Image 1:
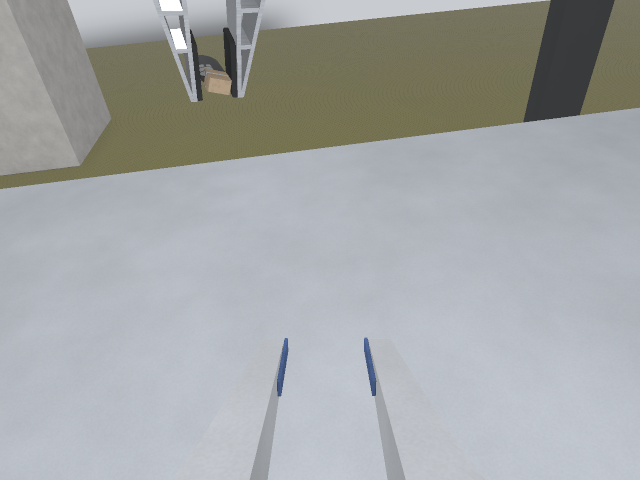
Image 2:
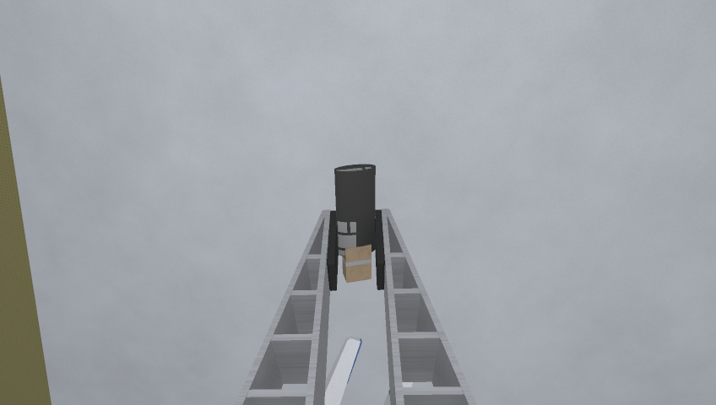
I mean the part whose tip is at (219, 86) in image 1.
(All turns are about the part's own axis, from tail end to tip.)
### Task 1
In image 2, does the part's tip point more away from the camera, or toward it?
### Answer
Away

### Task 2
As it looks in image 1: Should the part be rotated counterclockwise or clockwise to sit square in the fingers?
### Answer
Counterclockwise
